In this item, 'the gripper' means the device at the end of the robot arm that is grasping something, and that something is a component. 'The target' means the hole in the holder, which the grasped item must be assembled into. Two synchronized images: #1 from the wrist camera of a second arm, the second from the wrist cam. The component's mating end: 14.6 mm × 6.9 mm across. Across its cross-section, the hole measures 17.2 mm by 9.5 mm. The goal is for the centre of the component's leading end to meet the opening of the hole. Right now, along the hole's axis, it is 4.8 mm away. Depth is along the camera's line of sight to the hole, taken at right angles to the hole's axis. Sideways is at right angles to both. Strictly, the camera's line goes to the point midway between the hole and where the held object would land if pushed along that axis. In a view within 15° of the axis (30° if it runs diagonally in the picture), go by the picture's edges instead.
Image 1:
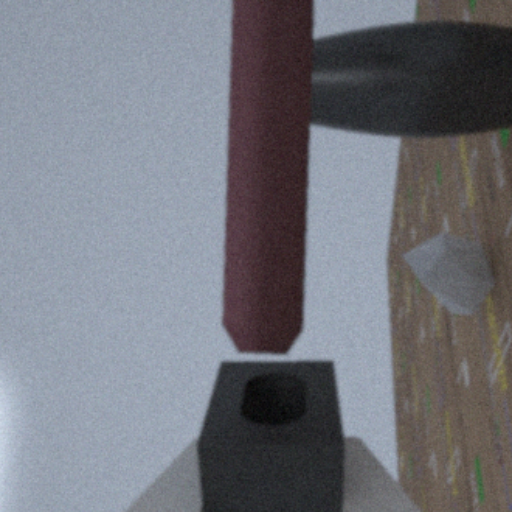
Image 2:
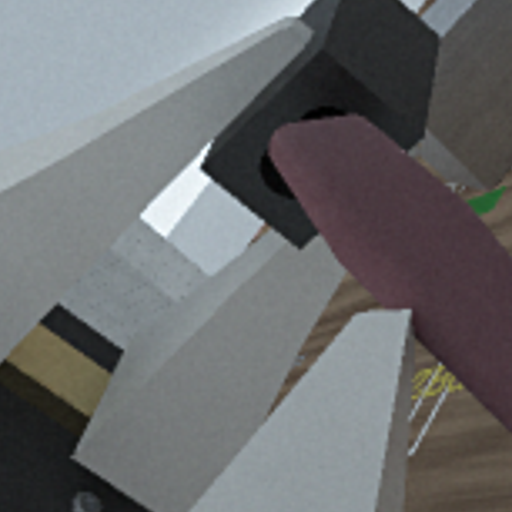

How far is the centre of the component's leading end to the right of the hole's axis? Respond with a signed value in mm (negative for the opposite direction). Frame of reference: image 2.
+0.5

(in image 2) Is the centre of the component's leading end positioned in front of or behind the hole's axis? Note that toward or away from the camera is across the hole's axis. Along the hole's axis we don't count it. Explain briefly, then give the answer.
Image 2: leading end at [319, 138], hole at [310, 153]
Image 1: leading end at [263, 353], hole at [274, 396]
Let g be the gap along the axis, d the offset away from image 2's camera, and s the offset to the right in image 2
s ≈ 0.5 mm
In image 2 it looks -2.3 mm out along the axis: 0.48 g + 0.88 d = -2.3
In image 1 it looks 6.6 mm out along the axis: 0.89 g - 0.42 d + 0.17 s = 6.6
Solving: g = 4.8 mm, d = -5.3 mm
=> In front

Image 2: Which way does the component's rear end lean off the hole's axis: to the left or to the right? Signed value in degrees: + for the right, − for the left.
+12

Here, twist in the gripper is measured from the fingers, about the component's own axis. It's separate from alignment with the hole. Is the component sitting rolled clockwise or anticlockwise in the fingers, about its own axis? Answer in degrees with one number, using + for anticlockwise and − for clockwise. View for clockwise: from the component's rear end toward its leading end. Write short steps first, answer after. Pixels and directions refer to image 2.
Across its leading end, its midline runs from [287, 143] to [350, 134]
Square in the fingers, that would run from [286, 142] to [350, 135]
So it's rolled about 2° anticlockwise
=> +2

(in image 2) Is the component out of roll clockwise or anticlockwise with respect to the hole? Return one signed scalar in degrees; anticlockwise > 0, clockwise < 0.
-42

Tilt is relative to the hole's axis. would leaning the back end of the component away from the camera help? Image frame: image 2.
yes

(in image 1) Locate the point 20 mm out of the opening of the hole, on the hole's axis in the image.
[271, 263]

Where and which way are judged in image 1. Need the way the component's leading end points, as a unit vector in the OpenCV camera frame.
[-0.03, 1.00, 0.02]

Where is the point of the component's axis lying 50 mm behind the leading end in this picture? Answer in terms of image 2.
[399, 227]

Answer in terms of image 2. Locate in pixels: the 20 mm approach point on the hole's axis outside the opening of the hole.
[287, 224]

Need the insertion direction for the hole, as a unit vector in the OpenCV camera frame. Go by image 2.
[0.01, -0.49, 0.87]

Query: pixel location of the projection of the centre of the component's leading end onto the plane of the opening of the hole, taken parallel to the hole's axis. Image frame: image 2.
[324, 123]

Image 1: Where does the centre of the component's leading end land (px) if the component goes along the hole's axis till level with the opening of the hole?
[264, 382]

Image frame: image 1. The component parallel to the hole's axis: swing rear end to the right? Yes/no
No

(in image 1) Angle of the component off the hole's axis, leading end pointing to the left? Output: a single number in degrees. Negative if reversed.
+4
